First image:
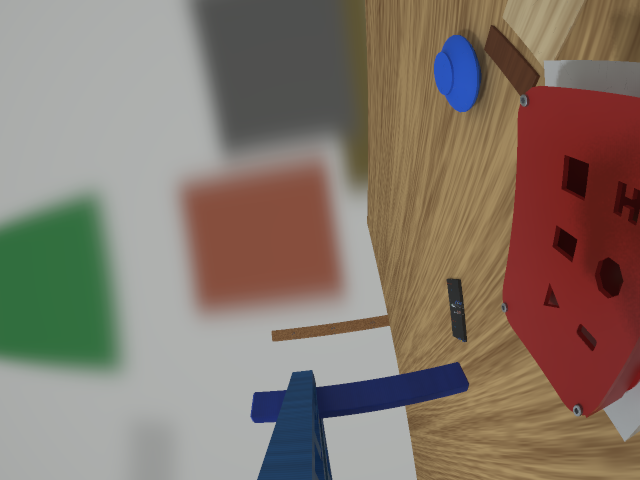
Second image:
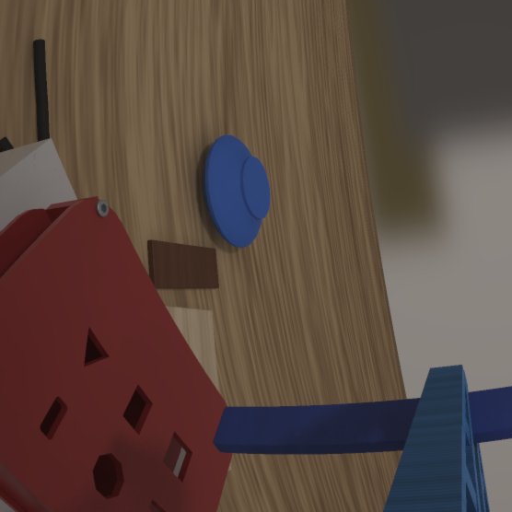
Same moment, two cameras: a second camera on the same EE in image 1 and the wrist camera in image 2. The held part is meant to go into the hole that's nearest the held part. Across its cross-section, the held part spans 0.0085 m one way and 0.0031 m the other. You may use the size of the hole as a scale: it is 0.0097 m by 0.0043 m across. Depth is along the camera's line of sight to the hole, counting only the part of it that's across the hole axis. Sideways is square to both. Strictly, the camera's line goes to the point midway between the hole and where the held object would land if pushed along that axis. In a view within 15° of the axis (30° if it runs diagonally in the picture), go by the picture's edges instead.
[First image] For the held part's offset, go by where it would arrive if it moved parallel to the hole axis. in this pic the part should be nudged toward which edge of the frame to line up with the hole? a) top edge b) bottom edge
b
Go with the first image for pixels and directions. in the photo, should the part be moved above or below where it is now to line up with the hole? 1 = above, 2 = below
2
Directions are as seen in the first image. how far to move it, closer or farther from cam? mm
closer, 0.6 mm
